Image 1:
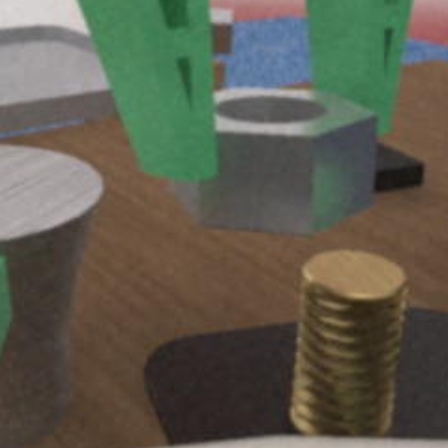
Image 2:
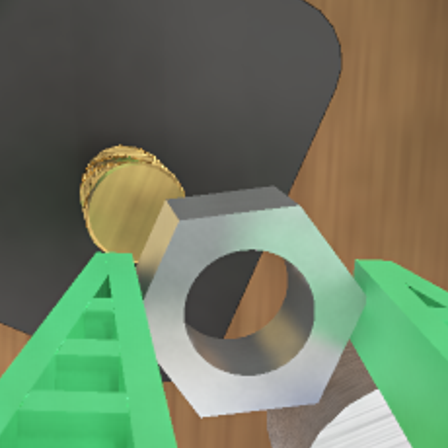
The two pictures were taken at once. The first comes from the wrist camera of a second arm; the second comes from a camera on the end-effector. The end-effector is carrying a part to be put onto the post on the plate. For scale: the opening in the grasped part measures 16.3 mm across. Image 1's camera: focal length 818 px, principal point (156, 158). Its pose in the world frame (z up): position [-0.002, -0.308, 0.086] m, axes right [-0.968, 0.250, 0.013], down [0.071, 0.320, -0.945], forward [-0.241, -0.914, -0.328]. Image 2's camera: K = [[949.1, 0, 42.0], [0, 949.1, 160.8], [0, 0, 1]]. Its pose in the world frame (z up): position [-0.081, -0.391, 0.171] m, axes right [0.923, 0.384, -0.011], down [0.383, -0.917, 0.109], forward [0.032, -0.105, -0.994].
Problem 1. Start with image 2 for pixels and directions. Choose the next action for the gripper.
Swing the part's tail end 3 degrees up in the image, pivoting on its leading end. Shift the part 12 mm left and 8 mm up in the image. Then slide it straight on.
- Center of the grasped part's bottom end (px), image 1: (267, 199)
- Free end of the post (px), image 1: (354, 271)
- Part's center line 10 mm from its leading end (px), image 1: (269, 133)
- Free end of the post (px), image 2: (137, 213)
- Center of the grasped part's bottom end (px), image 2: (228, 282)
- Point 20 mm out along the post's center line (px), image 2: (150, 238)
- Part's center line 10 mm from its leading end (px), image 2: (243, 304)
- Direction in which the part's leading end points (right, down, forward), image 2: [0.00, -0.15, 0.99]
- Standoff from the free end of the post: 12 mm
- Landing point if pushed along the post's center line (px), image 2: (214, 264)
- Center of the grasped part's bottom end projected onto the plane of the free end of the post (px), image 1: (263, 272)
